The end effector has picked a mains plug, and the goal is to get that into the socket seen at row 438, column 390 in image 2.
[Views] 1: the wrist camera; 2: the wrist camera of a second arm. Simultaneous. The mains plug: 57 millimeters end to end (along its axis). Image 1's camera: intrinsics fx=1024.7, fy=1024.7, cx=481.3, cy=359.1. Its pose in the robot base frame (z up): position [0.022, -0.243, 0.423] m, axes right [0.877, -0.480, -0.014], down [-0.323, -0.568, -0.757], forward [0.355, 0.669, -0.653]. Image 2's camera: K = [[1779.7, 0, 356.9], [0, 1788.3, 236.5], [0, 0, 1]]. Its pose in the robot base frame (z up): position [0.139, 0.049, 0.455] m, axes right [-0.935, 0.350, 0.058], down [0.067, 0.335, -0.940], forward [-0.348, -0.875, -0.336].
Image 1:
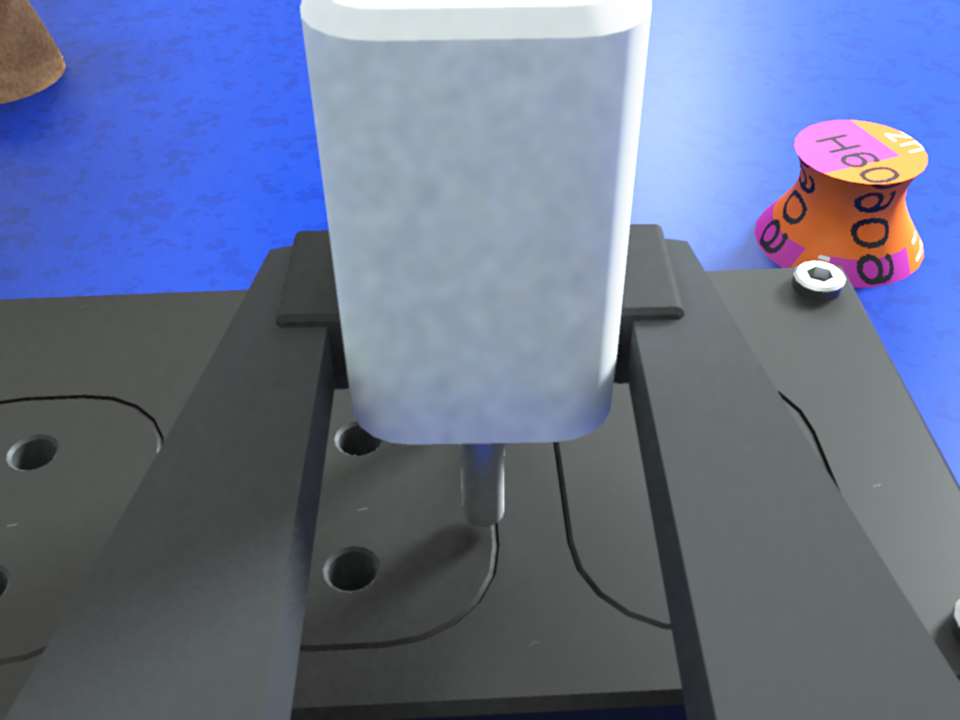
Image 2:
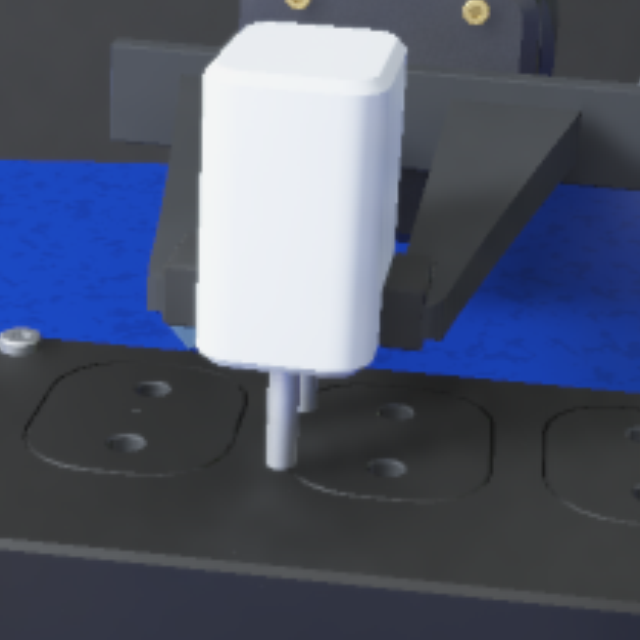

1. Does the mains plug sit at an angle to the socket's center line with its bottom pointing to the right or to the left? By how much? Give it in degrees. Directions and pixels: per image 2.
0°
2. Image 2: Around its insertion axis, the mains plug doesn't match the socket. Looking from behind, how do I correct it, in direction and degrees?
Counter-clockwise by 2°
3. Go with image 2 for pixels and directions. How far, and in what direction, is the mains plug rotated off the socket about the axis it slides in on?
2 degrees clockwise
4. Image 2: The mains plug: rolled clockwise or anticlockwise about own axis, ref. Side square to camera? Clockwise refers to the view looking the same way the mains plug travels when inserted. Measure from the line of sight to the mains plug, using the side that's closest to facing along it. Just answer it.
Clockwise
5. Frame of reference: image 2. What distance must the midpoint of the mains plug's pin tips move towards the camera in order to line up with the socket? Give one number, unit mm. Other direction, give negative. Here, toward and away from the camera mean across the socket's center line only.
-4
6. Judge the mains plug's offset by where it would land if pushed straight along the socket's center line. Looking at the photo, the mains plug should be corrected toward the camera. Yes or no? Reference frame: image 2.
No
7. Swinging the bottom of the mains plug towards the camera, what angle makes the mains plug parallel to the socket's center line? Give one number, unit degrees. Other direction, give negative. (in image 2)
-1
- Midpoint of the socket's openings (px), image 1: (356, 499)
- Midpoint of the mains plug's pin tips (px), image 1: (482, 449)
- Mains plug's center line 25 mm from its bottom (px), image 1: (479, 271)
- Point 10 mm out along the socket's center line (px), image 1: (346, 434)
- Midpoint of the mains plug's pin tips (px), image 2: (291, 436)
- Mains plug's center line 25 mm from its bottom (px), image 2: (299, 274)
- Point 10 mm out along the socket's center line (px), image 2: (395, 376)
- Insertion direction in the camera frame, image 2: [-0.06, 0.94, 0.34]
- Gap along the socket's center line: 2 mm
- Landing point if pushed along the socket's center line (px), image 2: (291, 445)
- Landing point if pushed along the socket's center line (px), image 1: (482, 458)
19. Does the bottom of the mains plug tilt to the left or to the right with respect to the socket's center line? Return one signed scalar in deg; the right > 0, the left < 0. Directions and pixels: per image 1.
0
